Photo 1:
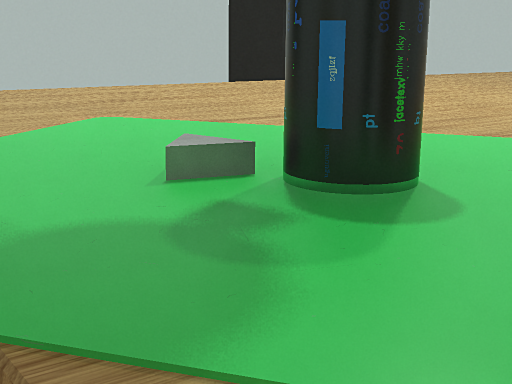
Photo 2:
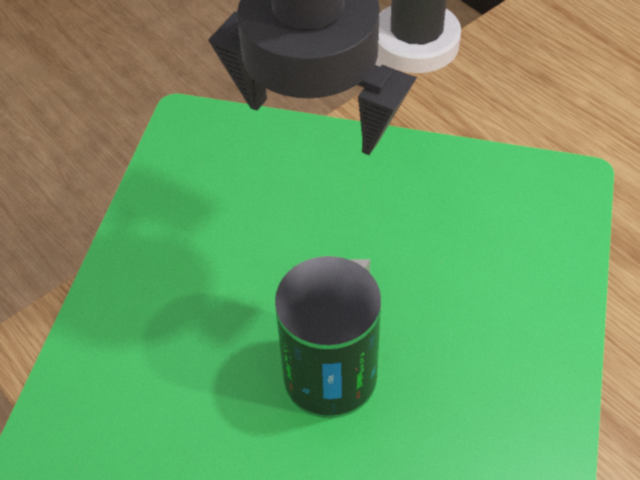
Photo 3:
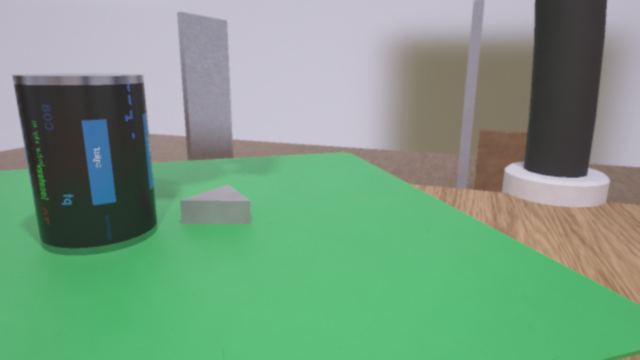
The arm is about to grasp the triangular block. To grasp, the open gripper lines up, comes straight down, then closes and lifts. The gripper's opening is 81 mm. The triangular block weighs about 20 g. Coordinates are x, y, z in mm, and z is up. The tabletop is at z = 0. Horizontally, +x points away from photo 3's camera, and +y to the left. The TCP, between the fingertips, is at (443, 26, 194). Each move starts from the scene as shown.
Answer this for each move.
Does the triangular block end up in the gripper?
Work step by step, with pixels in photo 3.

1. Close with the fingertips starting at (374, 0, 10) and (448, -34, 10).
Open fingertips: (231, 231) and (289, 198)
Their height above the table: 10 mm
Way in: clear.
Between the pads: nothing. They close 4 mm to the side of it.
Answer: No.

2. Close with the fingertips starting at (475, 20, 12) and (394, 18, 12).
Open fingertips: (230, 186) and (210, 217)
Their height above the table: 12 mm
Way in: clear.
The fingers overlap it by 6 mm from their tips.
Width at the pads: 44 mm
Once gripped, the pads press on it head-on.
Weight: about 20 g
Center of mass: (220, 206), 6 mm horizontally from the middle of where it's gripped
The pads can hold that.
Answer: Yes.

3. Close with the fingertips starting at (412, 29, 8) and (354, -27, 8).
Open fingertips: (201, 214) and (267, 246)
Their height above the table: 8 mm
Way in: a finger hits the triangular block at (208, 200).
Answer: No.

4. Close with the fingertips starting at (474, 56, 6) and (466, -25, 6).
Open fingertips: (190, 193) and (280, 196)
Their height above the table: 6 mm
Way in: clear.
Between the pads: nothing. They close 6 mm to the side of it.
Answer: No.
